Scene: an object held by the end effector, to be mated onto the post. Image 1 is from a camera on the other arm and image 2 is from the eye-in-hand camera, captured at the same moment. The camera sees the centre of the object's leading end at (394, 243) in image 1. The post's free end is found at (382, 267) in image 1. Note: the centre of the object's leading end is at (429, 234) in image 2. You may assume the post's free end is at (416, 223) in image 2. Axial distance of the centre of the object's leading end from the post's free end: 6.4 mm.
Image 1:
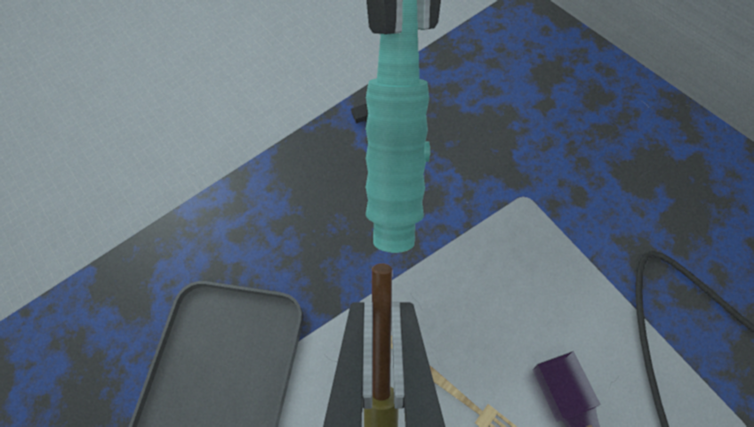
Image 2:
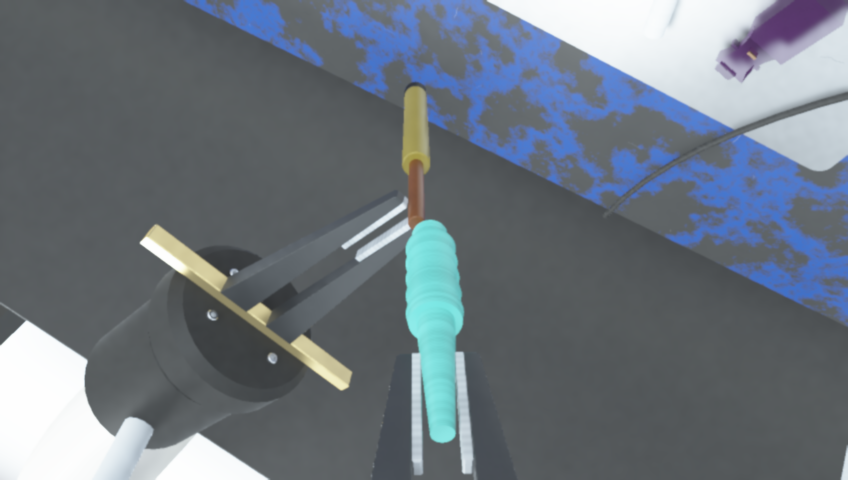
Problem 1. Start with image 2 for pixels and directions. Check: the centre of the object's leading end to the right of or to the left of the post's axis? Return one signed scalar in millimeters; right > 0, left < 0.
5
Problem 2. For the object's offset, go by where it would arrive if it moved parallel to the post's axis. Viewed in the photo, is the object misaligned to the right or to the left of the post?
Right
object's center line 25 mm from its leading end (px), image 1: (395, 164)
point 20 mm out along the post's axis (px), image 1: (382, 206)
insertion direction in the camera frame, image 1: [0.00, 0.92, 0.40]
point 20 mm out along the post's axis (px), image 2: (416, 254)
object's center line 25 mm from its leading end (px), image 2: (432, 276)
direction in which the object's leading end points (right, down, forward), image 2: [-0.03, -0.54, 0.84]
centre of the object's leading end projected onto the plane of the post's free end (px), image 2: (429, 225)
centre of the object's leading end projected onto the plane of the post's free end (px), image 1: (393, 262)
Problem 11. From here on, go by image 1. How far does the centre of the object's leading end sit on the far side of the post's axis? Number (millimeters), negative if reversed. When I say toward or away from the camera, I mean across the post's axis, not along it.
3
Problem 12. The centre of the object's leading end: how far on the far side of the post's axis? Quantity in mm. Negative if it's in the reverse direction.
3
